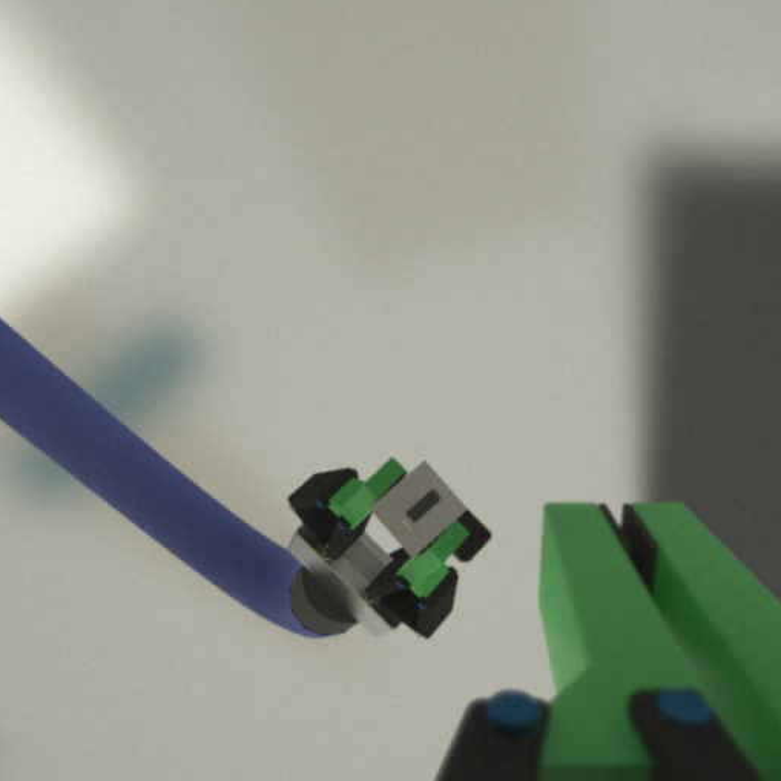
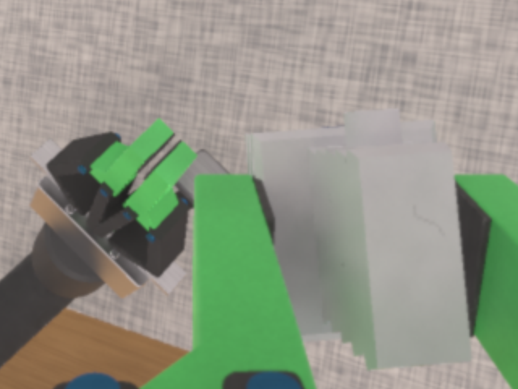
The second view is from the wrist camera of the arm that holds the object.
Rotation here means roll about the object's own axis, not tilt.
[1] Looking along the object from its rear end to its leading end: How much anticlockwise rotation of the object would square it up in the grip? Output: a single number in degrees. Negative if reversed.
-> -4.4
